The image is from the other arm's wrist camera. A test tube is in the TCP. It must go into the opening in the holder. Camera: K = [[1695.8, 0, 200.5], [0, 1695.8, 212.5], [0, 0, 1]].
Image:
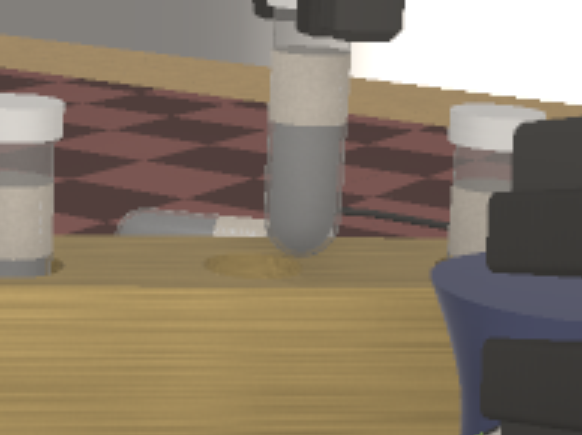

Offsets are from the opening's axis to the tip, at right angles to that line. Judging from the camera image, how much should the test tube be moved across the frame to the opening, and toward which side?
7.4 mm toward the left
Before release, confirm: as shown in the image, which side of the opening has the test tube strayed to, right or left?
Right
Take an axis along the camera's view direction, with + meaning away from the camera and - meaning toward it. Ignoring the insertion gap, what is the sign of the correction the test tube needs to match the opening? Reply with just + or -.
-
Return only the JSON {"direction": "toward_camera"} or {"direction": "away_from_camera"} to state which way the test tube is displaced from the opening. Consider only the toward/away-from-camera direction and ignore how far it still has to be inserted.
{"direction": "away_from_camera"}
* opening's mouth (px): (253, 265)
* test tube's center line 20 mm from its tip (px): (306, 135)
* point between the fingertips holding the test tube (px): (321, 26)
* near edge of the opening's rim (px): (252, 278)
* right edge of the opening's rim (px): (304, 268)
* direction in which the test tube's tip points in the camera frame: [-0.04, 0.98, 0.22]
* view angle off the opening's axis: 76 deg
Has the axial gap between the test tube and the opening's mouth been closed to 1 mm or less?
yes
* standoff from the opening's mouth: 0.2 mm
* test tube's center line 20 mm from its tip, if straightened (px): (306, 135)
